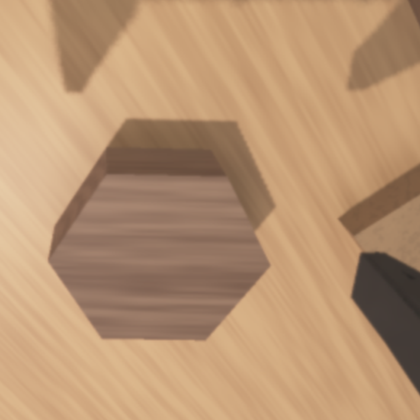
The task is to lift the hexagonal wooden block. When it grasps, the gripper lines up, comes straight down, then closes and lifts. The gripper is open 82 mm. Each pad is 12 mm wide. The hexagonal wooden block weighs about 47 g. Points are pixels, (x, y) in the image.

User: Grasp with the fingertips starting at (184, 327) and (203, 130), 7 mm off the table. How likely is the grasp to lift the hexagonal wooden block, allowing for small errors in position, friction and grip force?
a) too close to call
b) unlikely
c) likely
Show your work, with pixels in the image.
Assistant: Way in: clear.
The fingers overlap it by 15 mm from their tips.
Width at the pads: 63 mm
Once gripped, the pads press on it head-on.
Weight: about 47 g
Center of mass: (156, 244), 14 mm horizontally from the middle of where it's gripped
The pads can hold that.
Answer: c
